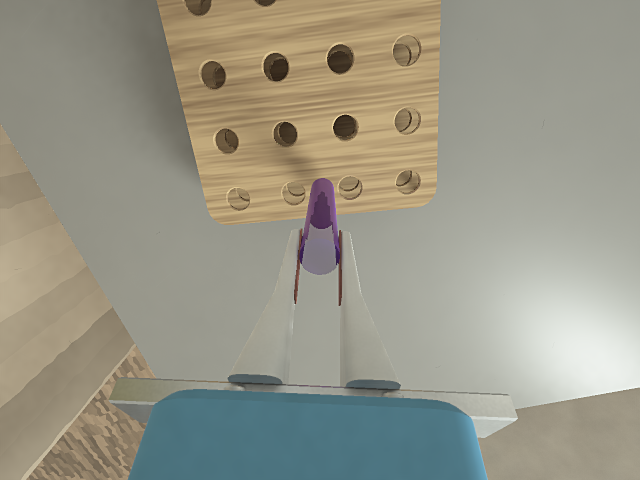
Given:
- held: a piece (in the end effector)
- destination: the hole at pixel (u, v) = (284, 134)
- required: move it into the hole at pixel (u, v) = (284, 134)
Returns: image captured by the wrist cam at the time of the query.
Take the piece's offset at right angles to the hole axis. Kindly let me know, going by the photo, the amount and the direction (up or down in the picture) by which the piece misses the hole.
Down, 32 mm

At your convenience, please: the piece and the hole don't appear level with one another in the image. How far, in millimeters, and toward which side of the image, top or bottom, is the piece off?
Toward the bottom, 32 mm

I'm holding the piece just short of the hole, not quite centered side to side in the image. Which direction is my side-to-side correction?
Leftward.

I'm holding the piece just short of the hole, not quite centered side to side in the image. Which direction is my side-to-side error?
Rightward.
